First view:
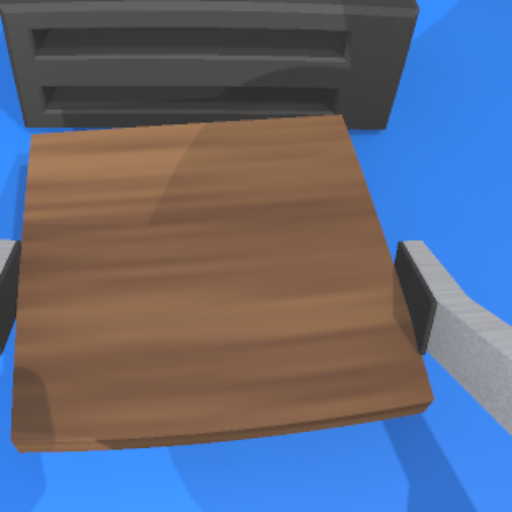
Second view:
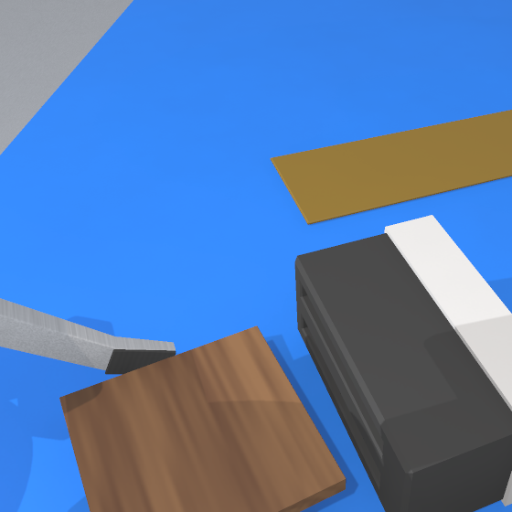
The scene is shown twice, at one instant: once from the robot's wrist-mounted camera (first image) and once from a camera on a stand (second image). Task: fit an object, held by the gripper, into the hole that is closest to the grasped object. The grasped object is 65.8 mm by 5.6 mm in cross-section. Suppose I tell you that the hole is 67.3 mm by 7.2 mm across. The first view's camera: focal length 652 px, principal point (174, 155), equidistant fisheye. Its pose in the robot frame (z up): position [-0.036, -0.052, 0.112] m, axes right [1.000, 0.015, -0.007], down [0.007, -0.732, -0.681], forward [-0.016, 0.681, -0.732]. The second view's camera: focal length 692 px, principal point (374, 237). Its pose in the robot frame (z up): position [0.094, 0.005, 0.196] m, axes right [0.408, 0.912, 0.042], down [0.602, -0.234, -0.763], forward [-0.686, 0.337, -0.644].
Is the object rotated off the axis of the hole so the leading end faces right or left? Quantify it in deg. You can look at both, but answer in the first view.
5.5° left

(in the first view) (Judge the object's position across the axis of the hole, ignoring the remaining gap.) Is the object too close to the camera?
Yes.
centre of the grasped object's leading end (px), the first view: (189, 132)
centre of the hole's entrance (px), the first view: (189, 100)
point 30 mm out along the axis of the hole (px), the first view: (189, 203)
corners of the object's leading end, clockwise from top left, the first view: (31, 133), (341, 114), (337, 132), (35, 152)
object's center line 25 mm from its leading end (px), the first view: (201, 228)
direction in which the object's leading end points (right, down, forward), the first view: [-0.08, -0.73, 0.68]
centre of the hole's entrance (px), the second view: (336, 392)
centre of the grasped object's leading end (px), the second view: (297, 400)
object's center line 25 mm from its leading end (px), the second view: (221, 431)
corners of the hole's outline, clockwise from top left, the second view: (301, 314), (379, 473), (378, 486), (301, 328)
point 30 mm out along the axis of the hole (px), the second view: (246, 422)
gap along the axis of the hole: 13.1 mm
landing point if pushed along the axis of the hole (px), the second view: (336, 387)
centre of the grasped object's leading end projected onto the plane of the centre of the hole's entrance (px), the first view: (188, 91)
